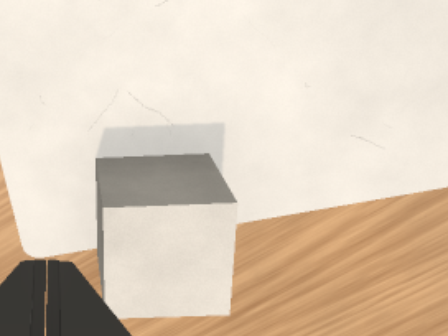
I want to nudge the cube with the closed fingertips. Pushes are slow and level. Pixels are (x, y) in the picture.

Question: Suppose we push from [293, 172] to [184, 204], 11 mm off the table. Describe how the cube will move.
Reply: It slides along with almost no turn.
